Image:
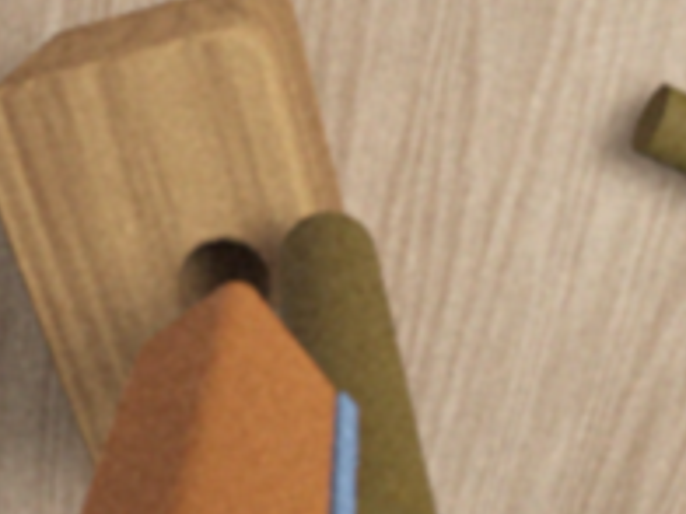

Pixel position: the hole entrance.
(224, 284)

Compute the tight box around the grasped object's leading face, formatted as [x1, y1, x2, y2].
[279, 210, 376, 302]

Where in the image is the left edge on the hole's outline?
(178, 274)

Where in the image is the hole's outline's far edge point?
(215, 325)

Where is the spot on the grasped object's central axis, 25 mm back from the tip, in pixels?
(336, 326)

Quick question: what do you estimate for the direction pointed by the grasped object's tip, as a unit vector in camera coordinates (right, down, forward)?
[-0.07, -0.51, 0.85]

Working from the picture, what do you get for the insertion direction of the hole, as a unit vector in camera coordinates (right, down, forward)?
[0.02, -0.57, 0.82]

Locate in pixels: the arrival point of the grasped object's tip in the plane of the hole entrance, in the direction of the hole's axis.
(331, 234)

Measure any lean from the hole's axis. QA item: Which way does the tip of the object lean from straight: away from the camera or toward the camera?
The tip leans 5° away from the camera.

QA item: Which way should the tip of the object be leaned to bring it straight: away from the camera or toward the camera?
The tip should be leaned 5° toward the camera.

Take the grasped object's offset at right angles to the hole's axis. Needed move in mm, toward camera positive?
-11 mm

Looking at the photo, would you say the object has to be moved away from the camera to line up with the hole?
Yes

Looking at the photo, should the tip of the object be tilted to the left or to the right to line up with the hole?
To the right.

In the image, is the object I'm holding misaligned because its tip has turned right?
No
